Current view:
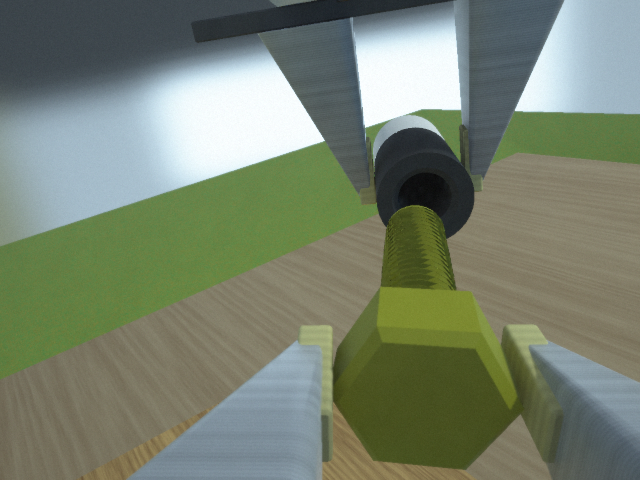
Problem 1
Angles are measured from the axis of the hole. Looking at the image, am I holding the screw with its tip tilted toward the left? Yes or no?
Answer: No

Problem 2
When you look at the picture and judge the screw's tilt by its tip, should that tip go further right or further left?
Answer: The tip should go further left.

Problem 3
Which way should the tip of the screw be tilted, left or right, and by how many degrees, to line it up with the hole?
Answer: Left, 3.8 degrees

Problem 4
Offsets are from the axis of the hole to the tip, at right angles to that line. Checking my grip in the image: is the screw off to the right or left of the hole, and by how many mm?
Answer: Left, 5.5 mm

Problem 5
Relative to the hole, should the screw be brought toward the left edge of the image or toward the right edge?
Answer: It should be brought toward the right edge.

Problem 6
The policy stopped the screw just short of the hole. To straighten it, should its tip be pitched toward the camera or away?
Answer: Its tip should be pitched toward the camera.
